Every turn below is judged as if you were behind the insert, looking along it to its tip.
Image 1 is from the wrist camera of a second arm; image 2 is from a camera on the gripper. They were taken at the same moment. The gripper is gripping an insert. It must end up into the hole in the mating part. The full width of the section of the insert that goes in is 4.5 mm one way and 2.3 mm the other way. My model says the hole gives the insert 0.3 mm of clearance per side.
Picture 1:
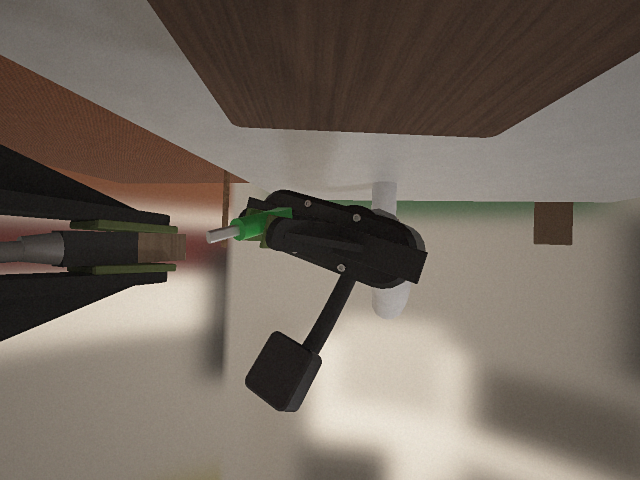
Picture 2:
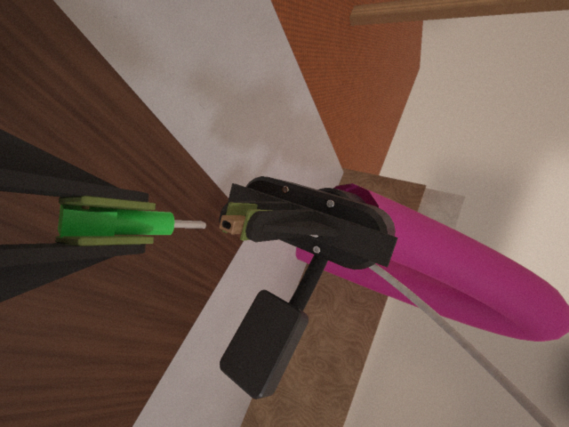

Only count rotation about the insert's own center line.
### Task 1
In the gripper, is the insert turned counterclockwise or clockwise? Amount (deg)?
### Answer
Clockwise, 14°
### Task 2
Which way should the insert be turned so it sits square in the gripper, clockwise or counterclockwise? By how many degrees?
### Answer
Counterclockwise, 14°
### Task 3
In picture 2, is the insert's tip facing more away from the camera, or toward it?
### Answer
Away
